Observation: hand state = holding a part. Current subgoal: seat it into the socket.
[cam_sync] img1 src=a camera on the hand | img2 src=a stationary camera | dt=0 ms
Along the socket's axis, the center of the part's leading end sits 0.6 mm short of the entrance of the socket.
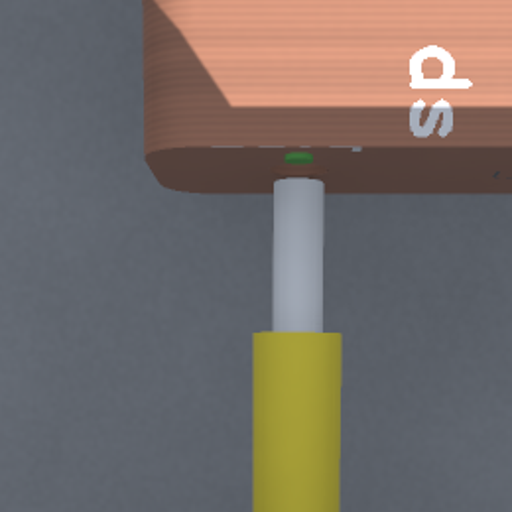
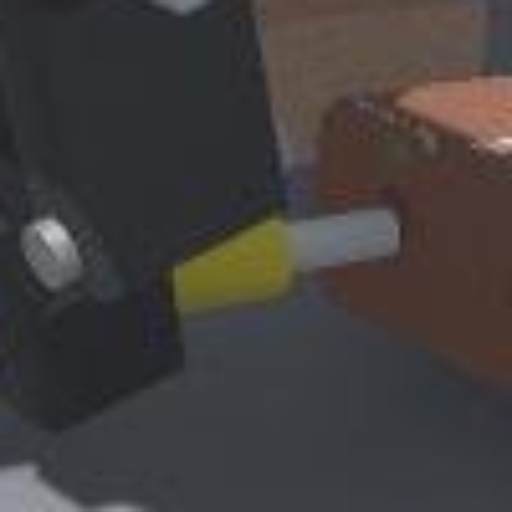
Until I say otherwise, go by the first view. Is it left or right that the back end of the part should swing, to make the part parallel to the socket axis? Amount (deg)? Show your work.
Tip at [298, 182]
20 mm back along its center line: [296, 446]
If it were straight, that would be at [298, 447]
The difference has a component of 2.2 px left
At about 12.88 px/mm, that's 2.2 / 12.88 = 0.2 mm
Its back end leans asin(0.2 / 20) = 1° that way, so its tip points right
Answer: 1 degree right
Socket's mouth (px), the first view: [298, 170]
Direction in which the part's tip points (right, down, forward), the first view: [0.01, -0.99, -0.13]
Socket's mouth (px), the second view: [394, 215]
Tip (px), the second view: [387, 231]
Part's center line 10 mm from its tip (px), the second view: [282, 249]
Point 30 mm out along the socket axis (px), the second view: [69, 262]
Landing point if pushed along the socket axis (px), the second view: [393, 230]
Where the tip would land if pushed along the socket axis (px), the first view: [298, 173]

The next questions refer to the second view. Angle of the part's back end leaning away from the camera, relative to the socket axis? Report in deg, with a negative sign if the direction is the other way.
1
